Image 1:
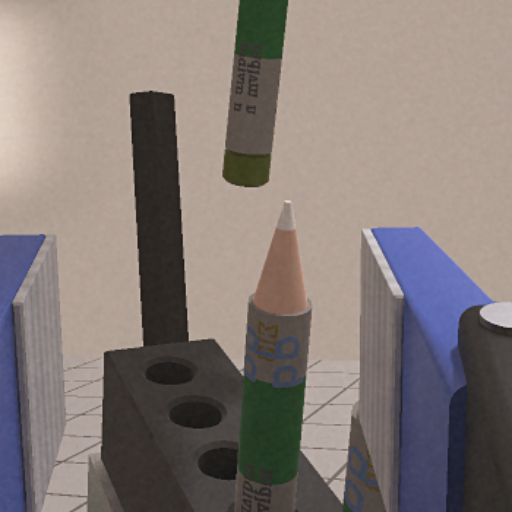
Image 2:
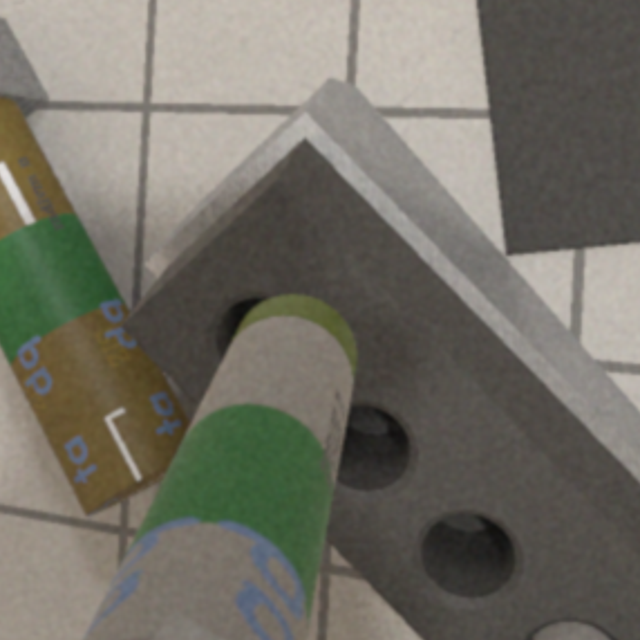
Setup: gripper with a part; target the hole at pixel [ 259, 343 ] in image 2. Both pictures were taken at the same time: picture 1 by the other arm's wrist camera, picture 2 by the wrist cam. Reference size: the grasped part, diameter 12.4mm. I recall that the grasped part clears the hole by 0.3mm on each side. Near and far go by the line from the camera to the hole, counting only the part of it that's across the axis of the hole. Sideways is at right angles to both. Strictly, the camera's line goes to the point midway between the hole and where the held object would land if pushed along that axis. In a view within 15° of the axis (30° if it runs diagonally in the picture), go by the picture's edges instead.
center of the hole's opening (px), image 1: [169, 370]
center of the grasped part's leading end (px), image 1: [245, 181]
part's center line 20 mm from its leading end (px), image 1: [252, 107]
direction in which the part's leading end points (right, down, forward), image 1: [-0.09, 0.97, 0.21]
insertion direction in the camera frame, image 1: [-0.05, 0.97, 0.23]
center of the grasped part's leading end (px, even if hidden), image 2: [296, 351]
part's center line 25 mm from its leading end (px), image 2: [266, 439]
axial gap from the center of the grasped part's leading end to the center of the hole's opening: 50 mm
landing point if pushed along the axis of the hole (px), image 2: [340, 230]
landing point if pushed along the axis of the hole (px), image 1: [233, 354]
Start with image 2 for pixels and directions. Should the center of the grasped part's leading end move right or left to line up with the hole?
left
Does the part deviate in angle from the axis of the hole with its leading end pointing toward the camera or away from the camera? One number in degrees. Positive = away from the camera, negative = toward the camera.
3
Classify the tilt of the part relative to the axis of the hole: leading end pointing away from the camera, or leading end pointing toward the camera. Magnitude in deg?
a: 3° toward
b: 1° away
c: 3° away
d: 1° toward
c
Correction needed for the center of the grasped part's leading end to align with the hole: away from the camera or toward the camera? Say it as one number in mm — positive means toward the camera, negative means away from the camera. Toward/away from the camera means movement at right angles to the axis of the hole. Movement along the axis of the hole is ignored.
-20
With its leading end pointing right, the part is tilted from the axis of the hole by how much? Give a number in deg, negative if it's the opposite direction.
0
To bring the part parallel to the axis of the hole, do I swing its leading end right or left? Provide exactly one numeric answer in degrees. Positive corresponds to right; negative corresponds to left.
0
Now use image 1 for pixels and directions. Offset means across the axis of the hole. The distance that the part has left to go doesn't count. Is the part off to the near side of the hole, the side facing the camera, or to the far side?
far
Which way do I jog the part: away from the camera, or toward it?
toward
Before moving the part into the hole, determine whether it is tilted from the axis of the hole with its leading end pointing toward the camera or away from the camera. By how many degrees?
1° toward
